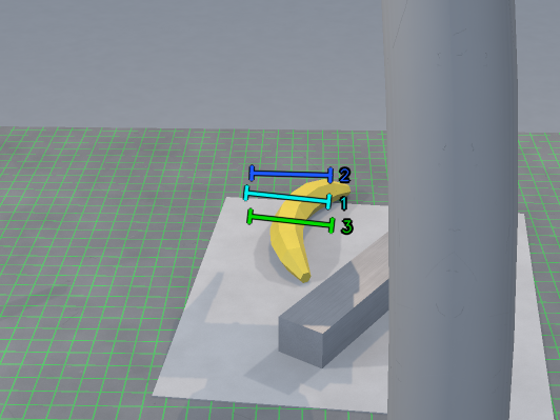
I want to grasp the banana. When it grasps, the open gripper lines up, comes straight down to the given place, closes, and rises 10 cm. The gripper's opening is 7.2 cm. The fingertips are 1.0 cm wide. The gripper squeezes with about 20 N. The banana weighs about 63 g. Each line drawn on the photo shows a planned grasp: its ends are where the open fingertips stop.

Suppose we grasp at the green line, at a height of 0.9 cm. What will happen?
It's held firmly, and lifts cleanly.
